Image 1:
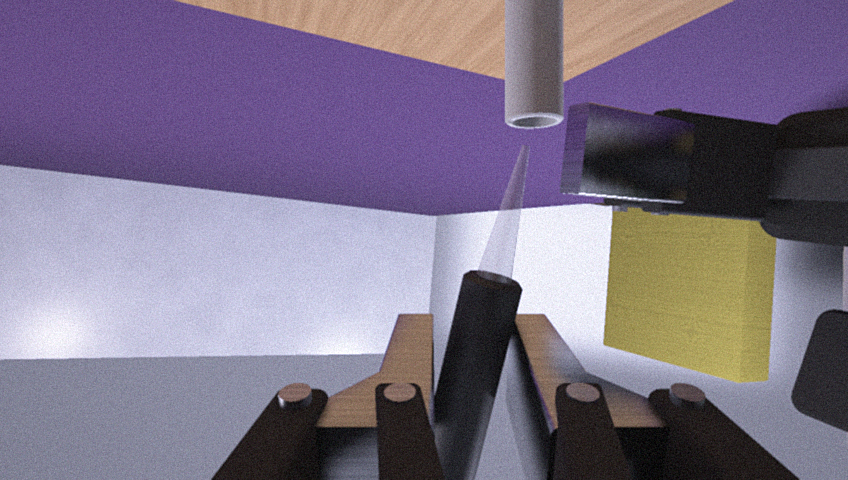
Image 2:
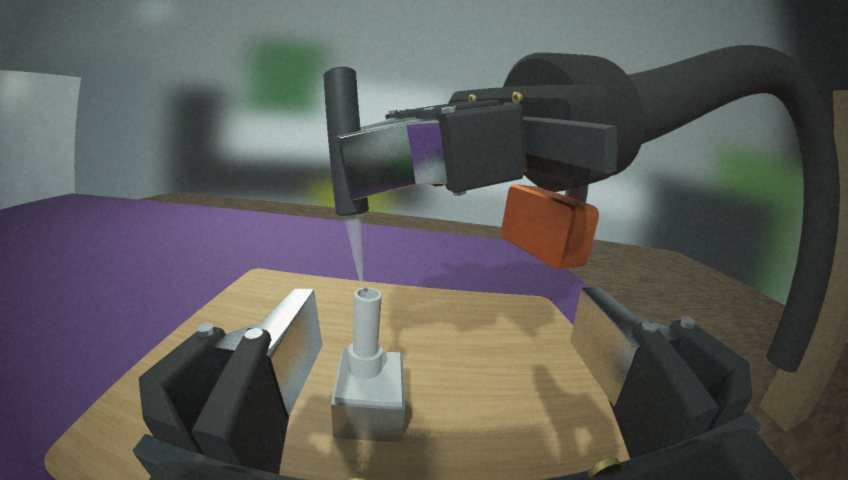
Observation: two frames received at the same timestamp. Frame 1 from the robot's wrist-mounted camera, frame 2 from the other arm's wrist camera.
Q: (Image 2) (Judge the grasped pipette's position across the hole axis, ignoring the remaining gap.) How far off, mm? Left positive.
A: 2.5 mm

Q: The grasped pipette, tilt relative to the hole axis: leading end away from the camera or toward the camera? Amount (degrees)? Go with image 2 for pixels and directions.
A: 10° toward

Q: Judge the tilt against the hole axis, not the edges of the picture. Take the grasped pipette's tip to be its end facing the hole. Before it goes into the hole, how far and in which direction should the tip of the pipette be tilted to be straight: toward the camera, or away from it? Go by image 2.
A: 10° away from the camera

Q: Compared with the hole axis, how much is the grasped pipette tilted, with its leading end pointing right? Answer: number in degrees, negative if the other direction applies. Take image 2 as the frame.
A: 11

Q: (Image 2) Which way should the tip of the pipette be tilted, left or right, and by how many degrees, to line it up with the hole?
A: Left, 11 degrees

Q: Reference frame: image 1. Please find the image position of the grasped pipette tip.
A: [526, 145]

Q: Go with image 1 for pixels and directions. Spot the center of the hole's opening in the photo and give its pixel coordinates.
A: [534, 122]

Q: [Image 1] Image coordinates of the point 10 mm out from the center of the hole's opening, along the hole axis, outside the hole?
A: [534, 174]

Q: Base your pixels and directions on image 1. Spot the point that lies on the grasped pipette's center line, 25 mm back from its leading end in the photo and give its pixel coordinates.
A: [496, 267]

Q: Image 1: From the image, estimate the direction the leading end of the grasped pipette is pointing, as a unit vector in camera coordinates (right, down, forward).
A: [0.22, -0.97, -0.14]

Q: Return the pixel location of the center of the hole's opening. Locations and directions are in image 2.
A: [368, 293]

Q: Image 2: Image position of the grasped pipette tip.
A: [362, 283]

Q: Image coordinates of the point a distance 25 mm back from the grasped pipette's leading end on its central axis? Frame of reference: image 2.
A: [353, 219]

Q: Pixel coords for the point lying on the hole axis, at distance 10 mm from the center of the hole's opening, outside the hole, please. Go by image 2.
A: [369, 270]

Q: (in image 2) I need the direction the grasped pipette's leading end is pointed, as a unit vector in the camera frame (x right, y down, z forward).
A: [0.10, 0.98, 0.18]

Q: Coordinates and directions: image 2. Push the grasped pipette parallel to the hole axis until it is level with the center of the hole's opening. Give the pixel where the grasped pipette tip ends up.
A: [361, 292]

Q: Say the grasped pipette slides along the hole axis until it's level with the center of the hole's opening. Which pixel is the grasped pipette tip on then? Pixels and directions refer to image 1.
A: [526, 125]

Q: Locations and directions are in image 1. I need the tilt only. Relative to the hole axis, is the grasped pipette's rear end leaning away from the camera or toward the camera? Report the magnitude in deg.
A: 6° away

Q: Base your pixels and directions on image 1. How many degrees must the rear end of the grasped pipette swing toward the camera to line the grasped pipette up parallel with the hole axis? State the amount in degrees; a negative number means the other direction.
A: 6

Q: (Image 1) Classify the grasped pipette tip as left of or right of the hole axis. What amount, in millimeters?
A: 1.5 mm left

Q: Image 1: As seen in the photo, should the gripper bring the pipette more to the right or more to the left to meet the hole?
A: It should bring it more to the right.
